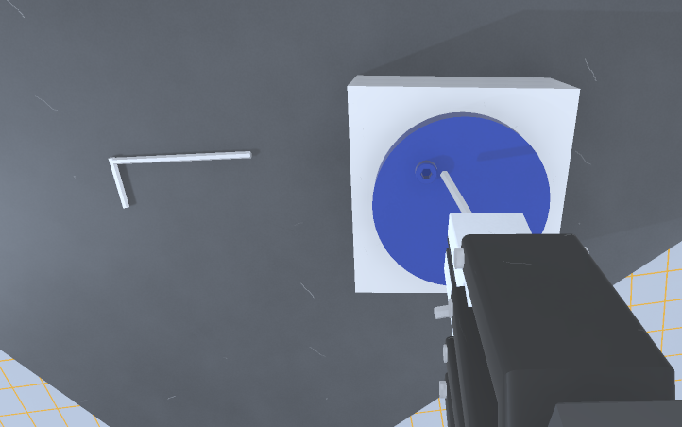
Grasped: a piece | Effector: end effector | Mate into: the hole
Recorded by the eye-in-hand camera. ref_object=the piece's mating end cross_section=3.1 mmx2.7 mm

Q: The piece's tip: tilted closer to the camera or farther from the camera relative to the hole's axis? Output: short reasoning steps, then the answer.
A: Tip at (444, 174)
20 mm back along its center line: (462, 206)
If it were straight, that would be at (448, 191)
The difference has a component of 18.6 px farther from the camera
At about 3.0 px/mm, that's 18.6 / 3.0 = 6.2 mm
Its rear end leans asin(6.2 / 20) = 18° that way, so its tip points closer to the camera
Answer: Closer

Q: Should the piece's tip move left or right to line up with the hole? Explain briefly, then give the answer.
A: Tip at (444, 174), hole at (426, 174)
Gap along the axis ≈ 3.6 mm
Pushed straight in, it lands at (443, 171)
Its miss has a component of 17.0 px right
Scale that way ≈ 2.82 px/mm
Offset = 17.0 / 2.82 = 6.0 mm
Answer: Left

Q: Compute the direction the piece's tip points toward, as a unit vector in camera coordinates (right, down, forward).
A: [-0.26, -0.63, 0.74]

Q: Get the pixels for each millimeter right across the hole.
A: 2.8

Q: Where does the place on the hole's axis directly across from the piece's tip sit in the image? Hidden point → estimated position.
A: (427, 176)

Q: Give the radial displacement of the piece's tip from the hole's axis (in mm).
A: 6.0 mm
